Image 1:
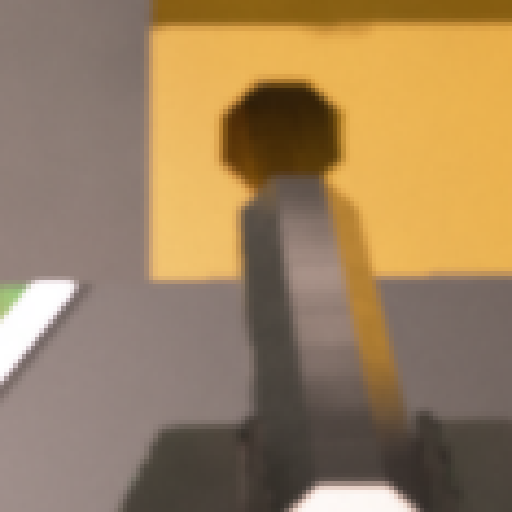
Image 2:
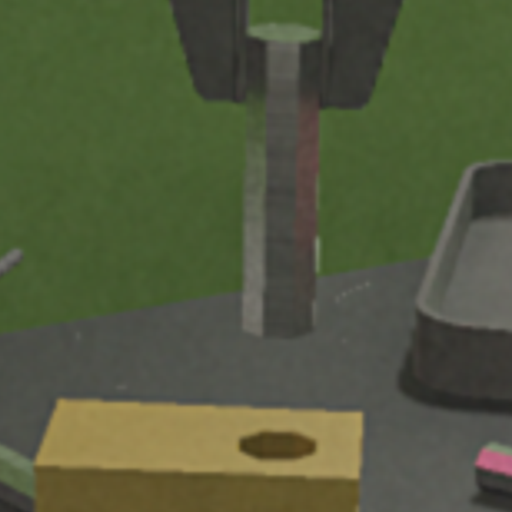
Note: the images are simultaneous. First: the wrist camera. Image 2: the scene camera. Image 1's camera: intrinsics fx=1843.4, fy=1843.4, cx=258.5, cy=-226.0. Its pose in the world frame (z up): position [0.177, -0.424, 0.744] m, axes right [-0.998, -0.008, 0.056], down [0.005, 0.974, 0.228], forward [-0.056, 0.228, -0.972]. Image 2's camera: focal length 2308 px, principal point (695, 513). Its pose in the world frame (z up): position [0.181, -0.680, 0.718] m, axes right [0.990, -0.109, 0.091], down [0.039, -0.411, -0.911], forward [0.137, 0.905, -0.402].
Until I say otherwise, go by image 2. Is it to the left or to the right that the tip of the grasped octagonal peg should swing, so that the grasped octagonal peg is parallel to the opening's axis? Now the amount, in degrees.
0°
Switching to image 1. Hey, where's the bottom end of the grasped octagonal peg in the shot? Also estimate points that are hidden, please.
(297, 232)
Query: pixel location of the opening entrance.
(282, 138)
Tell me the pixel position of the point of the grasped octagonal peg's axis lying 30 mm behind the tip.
(330, 432)
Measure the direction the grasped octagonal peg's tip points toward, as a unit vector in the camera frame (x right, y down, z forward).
[-0.06, -0.23, 0.97]
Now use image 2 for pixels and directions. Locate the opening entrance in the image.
(277, 445)
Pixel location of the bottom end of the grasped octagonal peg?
(279, 326)
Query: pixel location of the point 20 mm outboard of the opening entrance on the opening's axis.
(279, 321)
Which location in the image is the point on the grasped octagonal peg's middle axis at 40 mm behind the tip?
(284, 61)
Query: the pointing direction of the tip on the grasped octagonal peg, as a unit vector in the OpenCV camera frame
[-0.09, 0.91, 0.40]
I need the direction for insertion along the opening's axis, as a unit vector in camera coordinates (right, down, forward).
[-0.09, 0.91, 0.40]
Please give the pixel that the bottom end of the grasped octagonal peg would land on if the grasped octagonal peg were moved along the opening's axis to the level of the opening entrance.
(277, 445)
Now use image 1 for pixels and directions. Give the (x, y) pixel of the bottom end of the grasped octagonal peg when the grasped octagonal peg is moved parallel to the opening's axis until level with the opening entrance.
(282, 138)
